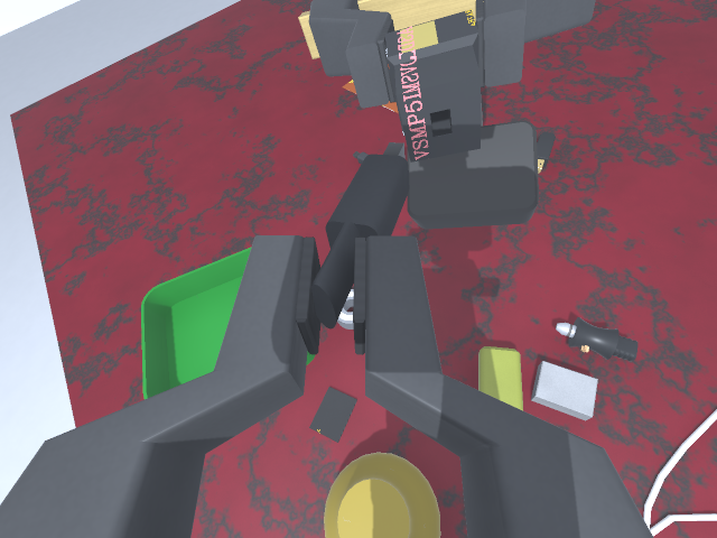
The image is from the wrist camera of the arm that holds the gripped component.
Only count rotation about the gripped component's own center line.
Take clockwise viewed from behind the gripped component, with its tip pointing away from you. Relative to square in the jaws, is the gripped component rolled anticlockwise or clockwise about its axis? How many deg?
anticlockwise, 7.4 degrees

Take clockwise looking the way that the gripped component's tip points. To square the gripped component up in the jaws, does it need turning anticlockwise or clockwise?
clockwise
